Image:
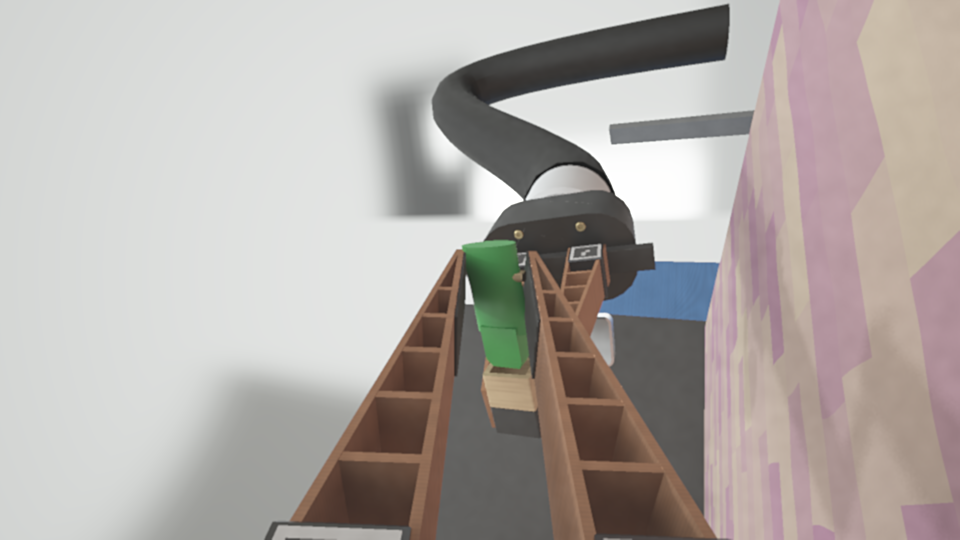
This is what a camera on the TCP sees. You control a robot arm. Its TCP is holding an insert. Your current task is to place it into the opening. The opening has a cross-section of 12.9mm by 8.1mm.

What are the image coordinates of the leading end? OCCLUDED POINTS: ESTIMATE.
(510, 362)

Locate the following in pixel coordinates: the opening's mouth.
(510, 366)

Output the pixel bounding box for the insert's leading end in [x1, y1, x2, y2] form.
[493, 356, 527, 369]

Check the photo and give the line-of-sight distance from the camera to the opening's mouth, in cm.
15.0 cm

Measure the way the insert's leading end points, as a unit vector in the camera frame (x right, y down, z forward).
[0.19, 0.93, 0.30]

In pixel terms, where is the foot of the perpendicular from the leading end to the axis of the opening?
(509, 359)

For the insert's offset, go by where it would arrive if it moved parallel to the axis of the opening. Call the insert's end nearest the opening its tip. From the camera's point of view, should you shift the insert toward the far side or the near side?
The far side

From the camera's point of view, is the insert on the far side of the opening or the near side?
The near side

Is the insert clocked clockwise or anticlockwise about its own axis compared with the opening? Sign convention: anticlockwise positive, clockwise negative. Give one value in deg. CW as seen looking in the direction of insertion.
-5

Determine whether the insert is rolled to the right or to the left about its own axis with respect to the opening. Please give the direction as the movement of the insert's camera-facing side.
left

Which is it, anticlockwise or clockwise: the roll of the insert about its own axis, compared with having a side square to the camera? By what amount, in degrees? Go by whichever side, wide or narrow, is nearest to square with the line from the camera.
clockwise, 31 degrees

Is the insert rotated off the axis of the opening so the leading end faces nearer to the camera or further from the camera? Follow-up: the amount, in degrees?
nearer, 2 degrees

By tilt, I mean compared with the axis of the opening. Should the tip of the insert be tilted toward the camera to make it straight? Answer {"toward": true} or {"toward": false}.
{"toward": false}

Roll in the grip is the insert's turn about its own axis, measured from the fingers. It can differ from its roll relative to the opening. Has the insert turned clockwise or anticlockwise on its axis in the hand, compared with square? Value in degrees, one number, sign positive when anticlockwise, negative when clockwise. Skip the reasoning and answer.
-28
